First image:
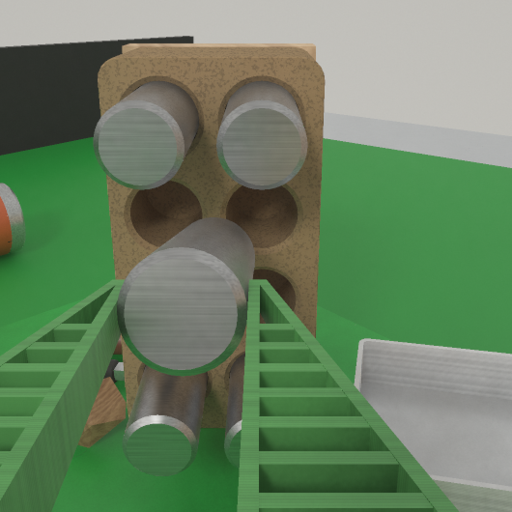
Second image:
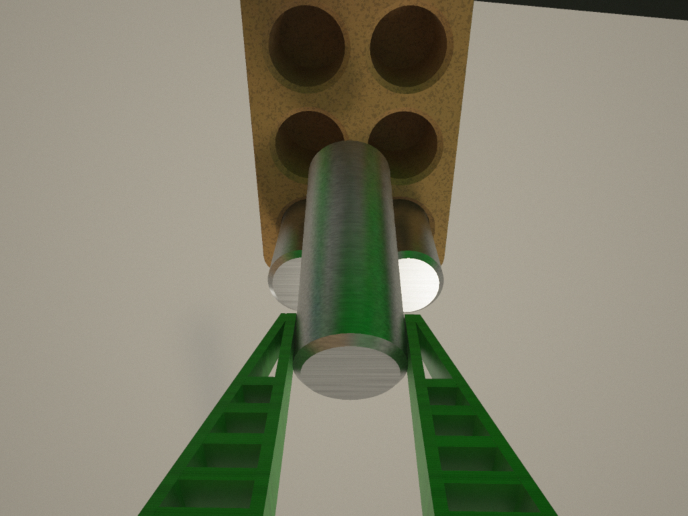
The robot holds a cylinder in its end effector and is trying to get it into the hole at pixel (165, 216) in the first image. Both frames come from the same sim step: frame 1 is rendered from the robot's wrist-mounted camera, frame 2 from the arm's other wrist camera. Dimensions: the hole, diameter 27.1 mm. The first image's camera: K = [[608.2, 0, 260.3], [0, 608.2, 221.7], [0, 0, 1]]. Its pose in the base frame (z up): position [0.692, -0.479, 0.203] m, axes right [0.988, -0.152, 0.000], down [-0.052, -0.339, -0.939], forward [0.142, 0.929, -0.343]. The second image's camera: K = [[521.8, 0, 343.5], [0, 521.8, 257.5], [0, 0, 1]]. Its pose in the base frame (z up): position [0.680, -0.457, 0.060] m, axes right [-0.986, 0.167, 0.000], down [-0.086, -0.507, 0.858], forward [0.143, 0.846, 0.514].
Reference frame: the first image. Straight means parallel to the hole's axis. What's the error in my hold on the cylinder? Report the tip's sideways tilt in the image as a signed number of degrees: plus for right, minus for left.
5°
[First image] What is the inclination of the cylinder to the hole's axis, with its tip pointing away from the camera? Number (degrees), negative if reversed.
+14
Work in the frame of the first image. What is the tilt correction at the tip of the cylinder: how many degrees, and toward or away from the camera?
14° toward the camera
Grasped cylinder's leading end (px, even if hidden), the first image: (214, 257)
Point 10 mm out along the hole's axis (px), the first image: (161, 225)
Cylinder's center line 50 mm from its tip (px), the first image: (196, 288)
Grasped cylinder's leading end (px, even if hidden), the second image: (349, 171)
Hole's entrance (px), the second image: (402, 147)
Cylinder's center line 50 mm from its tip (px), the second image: (349, 286)
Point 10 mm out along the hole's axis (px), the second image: (405, 157)
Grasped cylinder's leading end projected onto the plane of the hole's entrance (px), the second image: (349, 140)
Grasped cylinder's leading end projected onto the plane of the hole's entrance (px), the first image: (220, 223)
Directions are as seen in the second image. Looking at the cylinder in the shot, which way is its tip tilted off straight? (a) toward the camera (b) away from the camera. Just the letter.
a
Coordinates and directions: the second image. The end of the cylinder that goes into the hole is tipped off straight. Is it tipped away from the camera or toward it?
toward
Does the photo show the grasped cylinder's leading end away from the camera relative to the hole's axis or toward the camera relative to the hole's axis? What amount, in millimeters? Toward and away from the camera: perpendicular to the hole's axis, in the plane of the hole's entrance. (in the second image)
Toward, 6 mm
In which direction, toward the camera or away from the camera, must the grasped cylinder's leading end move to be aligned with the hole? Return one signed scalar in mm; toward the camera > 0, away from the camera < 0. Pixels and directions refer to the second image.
-6
